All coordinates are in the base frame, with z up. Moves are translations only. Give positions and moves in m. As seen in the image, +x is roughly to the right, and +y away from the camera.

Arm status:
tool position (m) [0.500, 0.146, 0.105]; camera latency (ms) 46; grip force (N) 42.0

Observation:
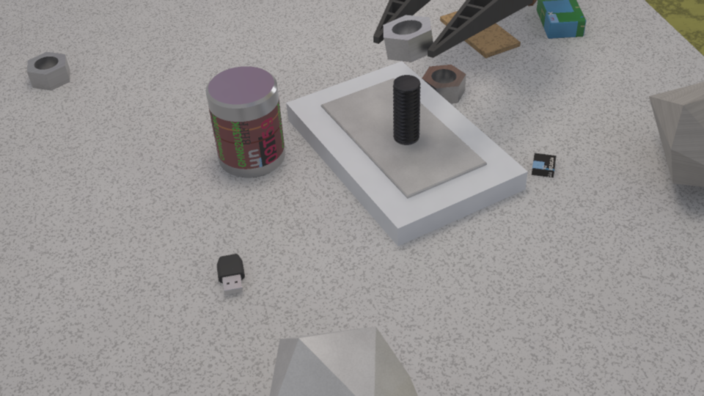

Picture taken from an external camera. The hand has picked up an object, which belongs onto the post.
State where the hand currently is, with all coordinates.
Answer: [0.500, 0.146, 0.105]
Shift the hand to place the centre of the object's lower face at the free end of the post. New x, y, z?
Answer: [0.497, 0.146, 0.078]
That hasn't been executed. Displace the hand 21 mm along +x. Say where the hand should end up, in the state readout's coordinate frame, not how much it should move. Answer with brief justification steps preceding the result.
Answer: Now at [0.500, 0.146, 0.105]
Move by [0.021, 0.000, 0.000]
x: 0.500 + 0.021 = 0.521
y: 0.146 + 0.000 = 0.146
z: 0.105 + 0.000 = 0.105
=> [0.521, 0.146, 0.105]
